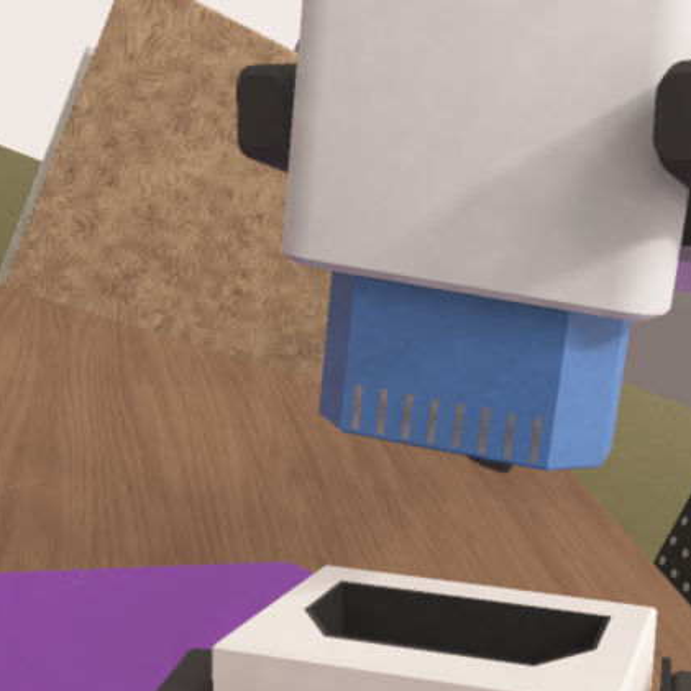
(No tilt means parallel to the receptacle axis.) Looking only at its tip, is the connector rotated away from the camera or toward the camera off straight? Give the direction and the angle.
Away from the camera, 2°

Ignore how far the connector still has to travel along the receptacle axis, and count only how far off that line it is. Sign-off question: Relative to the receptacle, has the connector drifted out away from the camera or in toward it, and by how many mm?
Out away from the camera, 0.8 mm

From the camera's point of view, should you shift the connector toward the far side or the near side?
The near side

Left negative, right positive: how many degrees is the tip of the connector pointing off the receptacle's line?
-5°

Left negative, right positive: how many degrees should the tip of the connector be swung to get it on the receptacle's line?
5°
